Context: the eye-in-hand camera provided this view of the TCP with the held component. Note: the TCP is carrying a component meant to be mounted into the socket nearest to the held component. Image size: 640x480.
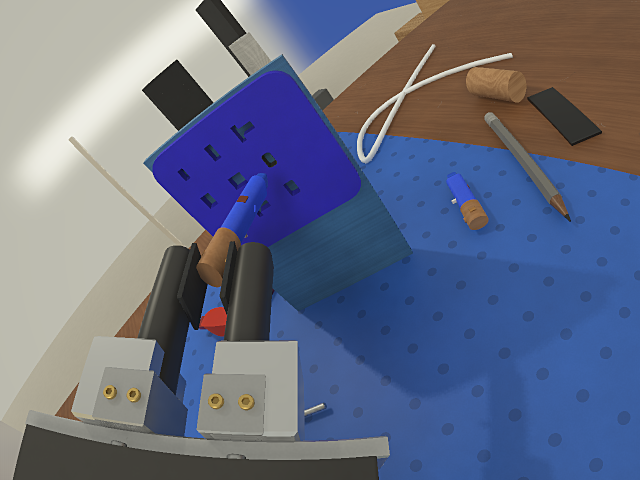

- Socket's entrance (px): [269, 160]
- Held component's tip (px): [263, 178]
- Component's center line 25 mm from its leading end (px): [243, 212]
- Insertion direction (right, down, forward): [-0.10, -0.62, 0.78]
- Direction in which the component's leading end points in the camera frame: [0.24, -0.71, 0.66]
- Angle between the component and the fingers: 16°
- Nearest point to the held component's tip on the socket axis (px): [268, 179]
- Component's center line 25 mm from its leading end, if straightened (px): [261, 206]
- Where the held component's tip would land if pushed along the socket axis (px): [265, 159]
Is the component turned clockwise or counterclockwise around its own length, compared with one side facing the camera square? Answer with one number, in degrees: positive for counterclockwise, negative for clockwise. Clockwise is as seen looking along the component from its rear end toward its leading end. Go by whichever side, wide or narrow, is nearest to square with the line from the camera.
32
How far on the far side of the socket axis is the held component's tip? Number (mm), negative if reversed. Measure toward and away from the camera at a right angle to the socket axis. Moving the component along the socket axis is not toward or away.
-0.3
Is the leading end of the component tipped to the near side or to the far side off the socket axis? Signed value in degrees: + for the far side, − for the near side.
-11
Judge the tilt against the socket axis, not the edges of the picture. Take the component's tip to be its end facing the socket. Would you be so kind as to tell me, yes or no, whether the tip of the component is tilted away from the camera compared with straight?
No
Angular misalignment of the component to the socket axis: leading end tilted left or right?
Right
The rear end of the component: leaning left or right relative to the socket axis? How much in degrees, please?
18° left
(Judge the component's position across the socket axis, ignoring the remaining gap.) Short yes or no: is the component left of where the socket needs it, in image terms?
Yes
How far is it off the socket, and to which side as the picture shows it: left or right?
2.3 mm to the left
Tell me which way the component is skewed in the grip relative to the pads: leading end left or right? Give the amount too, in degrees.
16° right
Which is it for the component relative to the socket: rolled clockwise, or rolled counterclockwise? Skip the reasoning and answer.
Clockwise
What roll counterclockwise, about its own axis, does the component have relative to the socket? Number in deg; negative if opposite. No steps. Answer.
-30
